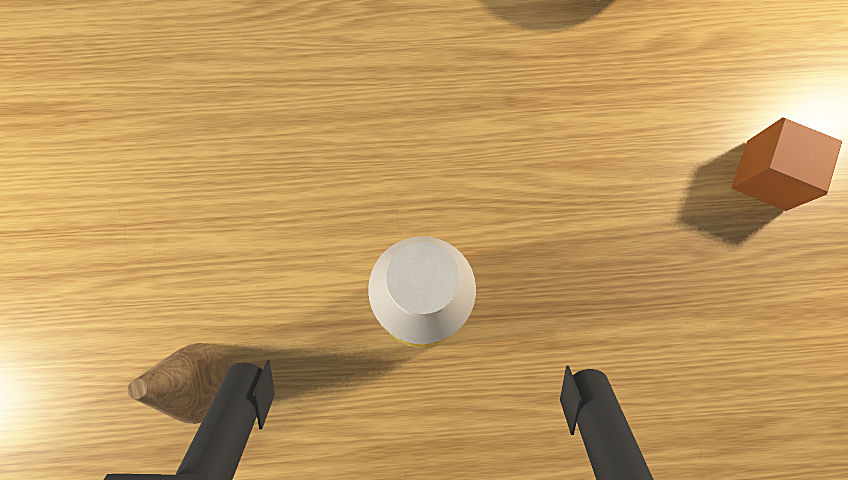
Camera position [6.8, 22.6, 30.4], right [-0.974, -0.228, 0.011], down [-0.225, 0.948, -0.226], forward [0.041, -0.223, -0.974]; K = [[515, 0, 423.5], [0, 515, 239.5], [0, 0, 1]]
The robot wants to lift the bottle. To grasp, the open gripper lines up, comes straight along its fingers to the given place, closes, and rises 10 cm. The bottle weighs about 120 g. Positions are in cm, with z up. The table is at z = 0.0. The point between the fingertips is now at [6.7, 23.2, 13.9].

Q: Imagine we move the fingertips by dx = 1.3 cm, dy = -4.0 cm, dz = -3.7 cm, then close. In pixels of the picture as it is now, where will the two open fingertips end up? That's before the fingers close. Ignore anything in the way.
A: [295, 263] and [521, 268]

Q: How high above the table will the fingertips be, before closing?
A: 10.2 cm

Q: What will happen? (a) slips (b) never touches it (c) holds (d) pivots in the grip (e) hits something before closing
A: c
